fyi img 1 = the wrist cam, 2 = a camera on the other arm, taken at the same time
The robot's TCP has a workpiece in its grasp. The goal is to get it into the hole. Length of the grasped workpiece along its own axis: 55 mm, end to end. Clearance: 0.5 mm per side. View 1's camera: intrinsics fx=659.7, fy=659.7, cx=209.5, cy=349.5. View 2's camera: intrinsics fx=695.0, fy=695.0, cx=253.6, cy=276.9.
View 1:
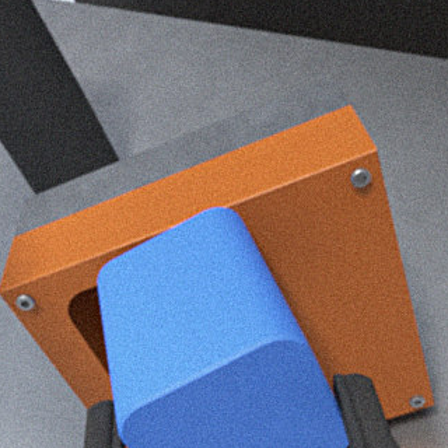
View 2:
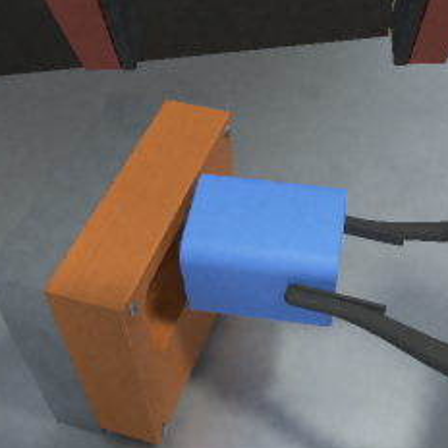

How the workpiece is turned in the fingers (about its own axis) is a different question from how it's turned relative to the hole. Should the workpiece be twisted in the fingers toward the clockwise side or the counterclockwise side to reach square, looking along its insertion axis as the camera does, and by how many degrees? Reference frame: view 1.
the clockwise side, 20 degrees
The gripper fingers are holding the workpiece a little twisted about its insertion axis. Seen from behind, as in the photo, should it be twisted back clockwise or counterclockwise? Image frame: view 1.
Clockwise
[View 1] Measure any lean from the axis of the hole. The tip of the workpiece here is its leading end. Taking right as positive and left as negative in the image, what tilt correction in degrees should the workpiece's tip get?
8°
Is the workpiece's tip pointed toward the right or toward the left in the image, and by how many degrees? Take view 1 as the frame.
Toward the left, 8°
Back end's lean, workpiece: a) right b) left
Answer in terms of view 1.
a
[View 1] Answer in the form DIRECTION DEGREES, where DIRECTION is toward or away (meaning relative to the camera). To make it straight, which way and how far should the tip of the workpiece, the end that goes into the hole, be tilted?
toward 3
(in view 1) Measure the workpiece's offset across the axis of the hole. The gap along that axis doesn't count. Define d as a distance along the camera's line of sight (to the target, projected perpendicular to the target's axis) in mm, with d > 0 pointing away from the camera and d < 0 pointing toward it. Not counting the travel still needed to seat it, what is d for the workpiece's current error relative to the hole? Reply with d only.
-16
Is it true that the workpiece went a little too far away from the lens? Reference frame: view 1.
No
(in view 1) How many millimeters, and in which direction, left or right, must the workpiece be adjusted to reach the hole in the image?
10 mm, left
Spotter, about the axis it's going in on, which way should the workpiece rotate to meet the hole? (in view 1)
Clockwise
